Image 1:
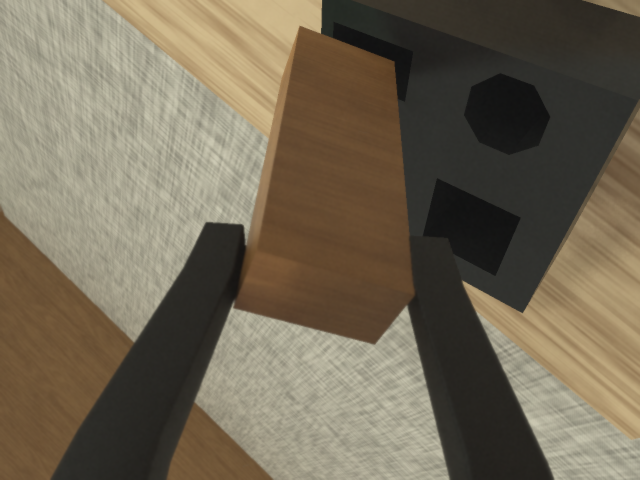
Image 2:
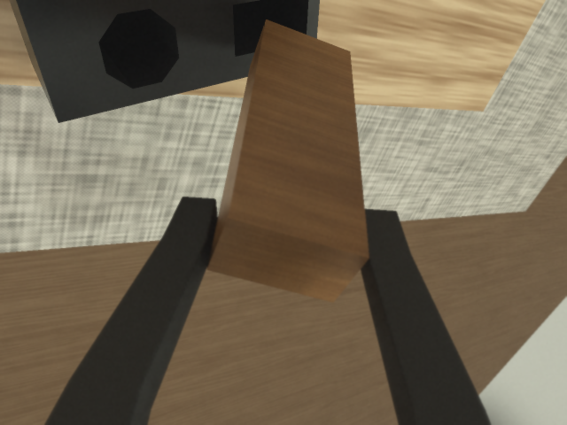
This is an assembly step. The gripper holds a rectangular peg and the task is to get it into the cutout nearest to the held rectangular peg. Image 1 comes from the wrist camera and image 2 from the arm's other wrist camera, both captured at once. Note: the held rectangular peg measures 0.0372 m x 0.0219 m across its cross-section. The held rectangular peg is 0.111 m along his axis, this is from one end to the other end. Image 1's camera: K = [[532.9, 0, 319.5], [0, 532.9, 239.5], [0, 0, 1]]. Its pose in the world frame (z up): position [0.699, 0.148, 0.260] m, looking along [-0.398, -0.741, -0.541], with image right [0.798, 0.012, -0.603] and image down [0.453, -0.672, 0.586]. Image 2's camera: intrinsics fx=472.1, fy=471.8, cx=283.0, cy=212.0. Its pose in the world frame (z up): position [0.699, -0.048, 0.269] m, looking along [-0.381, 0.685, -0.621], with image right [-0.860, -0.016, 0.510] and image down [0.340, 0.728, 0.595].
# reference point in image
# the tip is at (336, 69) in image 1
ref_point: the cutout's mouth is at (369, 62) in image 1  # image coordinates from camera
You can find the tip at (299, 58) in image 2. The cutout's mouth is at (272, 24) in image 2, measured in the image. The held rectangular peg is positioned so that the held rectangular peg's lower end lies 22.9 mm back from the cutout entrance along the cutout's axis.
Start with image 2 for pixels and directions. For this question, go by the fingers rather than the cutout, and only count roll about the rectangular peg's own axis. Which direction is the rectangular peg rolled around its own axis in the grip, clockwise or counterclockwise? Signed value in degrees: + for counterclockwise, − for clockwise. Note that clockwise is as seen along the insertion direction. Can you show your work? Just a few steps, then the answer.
Across its tip, its midline runs from (257, 43) to (339, 73)
Square in the fingers, that would run from (255, 56) to (342, 61)
So it's rolled about 18° clockwise
Answer: -18
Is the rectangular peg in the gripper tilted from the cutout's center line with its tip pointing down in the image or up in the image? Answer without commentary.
up
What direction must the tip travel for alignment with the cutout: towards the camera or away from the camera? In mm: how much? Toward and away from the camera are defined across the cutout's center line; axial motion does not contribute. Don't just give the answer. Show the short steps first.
Image 2: tip at (299, 58), cutout at (272, 24)
Image 1: tip at (336, 69), cutout at (369, 62)
Let g be the gap along the axis, d the offset away from image 2's camera, and s the offset downward in image 2
s ≈ 5.1 mm
In image 2 it looks 17.1 mm out along the axis: 0.59 g + 0.81 d - 0.02 s = 17.1
In image 1 it looks -4.8 mm across the axis (down is positive): -1.0 d - 0.05 s = -4.8
Solving: g = 22.9 mm, d = 4.5 mm
Answer: towards, 4.5 mm
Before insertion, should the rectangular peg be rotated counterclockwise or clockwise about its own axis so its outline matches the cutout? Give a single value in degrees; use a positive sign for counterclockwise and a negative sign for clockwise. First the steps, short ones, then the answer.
Across its tip, its midline runs from (257, 43) to (339, 73)
Matched to the cutout, that would run from (255, 56) to (342, 61)
So it's rolled about 18° clockwise
Answer: +18
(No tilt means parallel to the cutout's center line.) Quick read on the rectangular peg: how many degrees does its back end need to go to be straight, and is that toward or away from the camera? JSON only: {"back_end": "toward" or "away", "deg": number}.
{"back_end": "away", "deg": 26}
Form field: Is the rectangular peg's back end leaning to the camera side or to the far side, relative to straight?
The back end leans 26° to the camera side.
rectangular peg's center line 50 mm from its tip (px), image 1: (331, 148)
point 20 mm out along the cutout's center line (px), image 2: (295, 40)
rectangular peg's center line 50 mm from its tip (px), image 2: (294, 127)
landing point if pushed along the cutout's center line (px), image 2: (272, 39)
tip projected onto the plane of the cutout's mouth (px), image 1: (370, 46)
